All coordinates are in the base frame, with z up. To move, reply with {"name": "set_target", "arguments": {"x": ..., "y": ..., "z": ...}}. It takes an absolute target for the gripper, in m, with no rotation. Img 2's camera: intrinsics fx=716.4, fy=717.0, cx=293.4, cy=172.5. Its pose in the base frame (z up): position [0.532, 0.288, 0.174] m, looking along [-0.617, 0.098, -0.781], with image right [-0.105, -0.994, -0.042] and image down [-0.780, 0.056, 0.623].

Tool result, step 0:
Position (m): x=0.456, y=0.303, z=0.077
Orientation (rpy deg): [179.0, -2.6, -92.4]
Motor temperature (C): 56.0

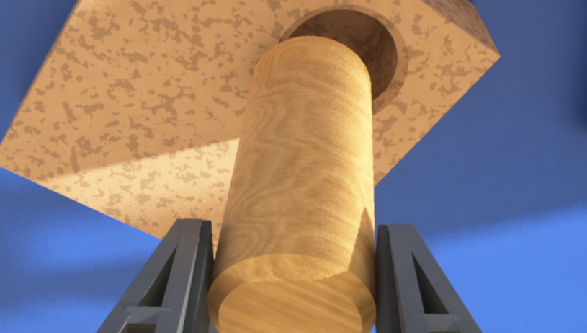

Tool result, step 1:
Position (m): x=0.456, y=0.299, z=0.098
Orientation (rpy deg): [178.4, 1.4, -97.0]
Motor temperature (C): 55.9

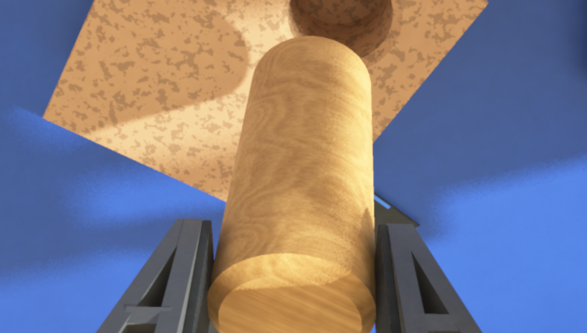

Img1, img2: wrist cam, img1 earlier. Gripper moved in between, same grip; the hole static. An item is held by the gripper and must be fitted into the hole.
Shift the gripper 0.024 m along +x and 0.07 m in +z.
{"name": "set_target", "arguments": {"x": 0.480, "y": 0.299, "z": 0.168}}
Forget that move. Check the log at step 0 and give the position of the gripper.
x=0.456, y=0.303, z=0.077
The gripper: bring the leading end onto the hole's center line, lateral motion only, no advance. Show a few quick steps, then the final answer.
Now at x=0.456, y=0.299, z=0.098
Move by x=0.001, y=-0.006, z=0.000
x: 0.456 + 0.001 = 0.457
y: 0.299 - 0.006 = 0.293
z: 0.098 + 0.000 = 0.098
Final answer: {"name": "set_target", "arguments": {"x": 0.457, "y": 0.293, "z": 0.098}}
